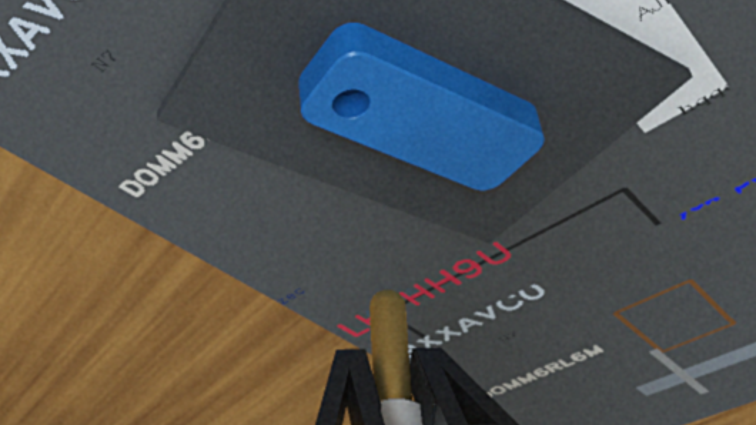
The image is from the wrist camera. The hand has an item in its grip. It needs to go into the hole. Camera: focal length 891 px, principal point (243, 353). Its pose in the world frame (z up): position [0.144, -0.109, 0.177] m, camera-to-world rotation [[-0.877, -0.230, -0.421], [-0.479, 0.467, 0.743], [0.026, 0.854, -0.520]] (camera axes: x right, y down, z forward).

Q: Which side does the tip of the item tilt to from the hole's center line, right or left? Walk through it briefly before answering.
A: Tip at (386, 291)
20 mm back along its center line: (392, 385)
If it were straight, that would be at (398, 380)
The difference has a component of 6.9 px left
At about 5.45 px/mm, that's 6.9 / 5.45 = 1.3 mm
Its rear end leans asin(1.3 / 20) = 4° that way, so its tip points right
Final answer: right

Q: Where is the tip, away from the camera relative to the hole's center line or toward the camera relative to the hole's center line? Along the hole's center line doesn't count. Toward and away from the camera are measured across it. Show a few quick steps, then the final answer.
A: Tip at (386, 291), hole at (351, 104)
Gap along the axis ≈ 62.3 mm
Pushed straight in, it lands at (357, 73)
Its miss has a component of 29.9 px toward the camera
Scale that way ≈ 3.2 px/mm
Offset = 29.9 / 3.2 = 9.3 mm
Final answer: toward

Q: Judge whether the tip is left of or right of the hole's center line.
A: right

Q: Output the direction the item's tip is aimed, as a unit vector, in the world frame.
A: [0.01, -0.11, -0.99]

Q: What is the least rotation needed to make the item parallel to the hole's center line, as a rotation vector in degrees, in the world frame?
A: [6, 1, 0]

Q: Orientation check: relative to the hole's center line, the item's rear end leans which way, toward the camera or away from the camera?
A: away

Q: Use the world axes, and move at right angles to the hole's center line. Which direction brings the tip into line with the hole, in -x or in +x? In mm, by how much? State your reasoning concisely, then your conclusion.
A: Move right ≈ -2.4 mm, along [-0.76, -0.65, 0.00]
Move away from the camera ≈ 9.3 mm, along [-0.65, 0.76, 0.00]
x: -2.4 × -0.76 + 9.3 × -0.65 = -4.2 mm
Final answer: -x, 4.2 mm

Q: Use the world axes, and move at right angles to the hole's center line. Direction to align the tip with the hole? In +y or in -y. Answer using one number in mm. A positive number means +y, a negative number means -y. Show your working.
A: Move right ≈ -2.4 mm, along [-0.76, -0.65, 0.00]
Move away from the camera ≈ 9.3 mm, along [-0.65, 0.76, 0.00]
y: -2.4 × -0.65 + 9.3 × 0.76 = 8.6 mm
Final answer: +8.6
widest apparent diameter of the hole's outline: 38 px
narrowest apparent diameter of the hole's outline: 28 px
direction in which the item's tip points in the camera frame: [0.02, -0.90, 0.43]
